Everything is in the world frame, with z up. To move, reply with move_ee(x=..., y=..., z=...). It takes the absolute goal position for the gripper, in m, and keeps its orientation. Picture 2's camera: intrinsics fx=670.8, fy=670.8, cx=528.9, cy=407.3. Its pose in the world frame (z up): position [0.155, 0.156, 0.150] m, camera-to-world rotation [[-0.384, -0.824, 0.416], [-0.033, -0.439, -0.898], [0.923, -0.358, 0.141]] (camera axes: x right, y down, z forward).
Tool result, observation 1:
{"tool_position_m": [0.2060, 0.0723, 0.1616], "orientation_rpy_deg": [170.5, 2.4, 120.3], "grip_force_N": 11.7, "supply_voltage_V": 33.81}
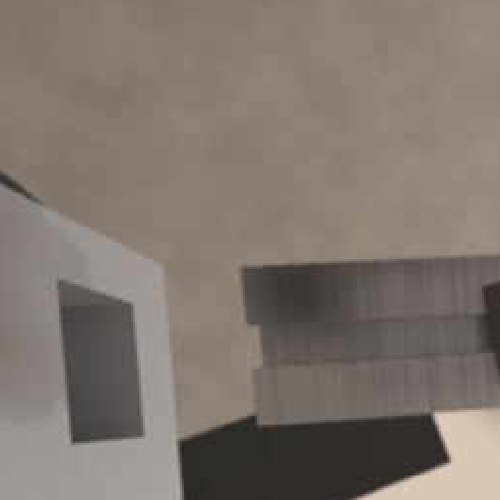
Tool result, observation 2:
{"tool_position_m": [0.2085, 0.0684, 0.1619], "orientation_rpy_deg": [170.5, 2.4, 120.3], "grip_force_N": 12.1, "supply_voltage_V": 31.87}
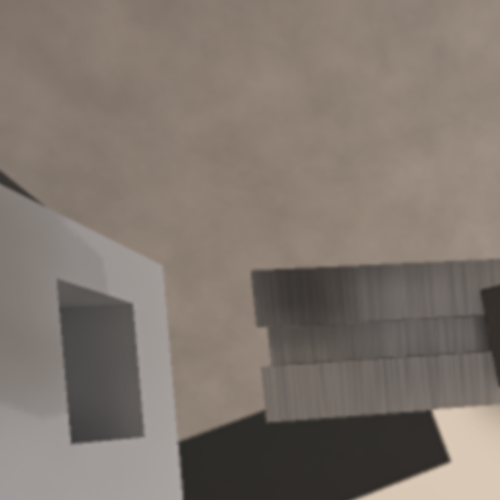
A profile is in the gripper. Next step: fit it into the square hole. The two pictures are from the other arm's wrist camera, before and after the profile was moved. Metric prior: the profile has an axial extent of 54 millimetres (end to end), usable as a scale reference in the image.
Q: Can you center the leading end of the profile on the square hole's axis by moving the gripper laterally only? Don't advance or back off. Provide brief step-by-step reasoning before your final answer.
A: Now at [0.2085, 0.0684, 0.1619]
Move by [-0.0026, 0.0018, -0.0005]
x: 0.2085 - 0.0026 = 0.2059
y: 0.0684 + 0.0018 = 0.0702
z: 0.1619 - 0.0005 = 0.1614
So: move_ee(x=0.2059, y=0.0702, z=0.1614)

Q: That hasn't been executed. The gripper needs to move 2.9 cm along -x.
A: move_ee(x=0.1795, y=0.0684, z=0.1619)

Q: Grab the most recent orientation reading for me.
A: [170.5, 2.4, 120.3]
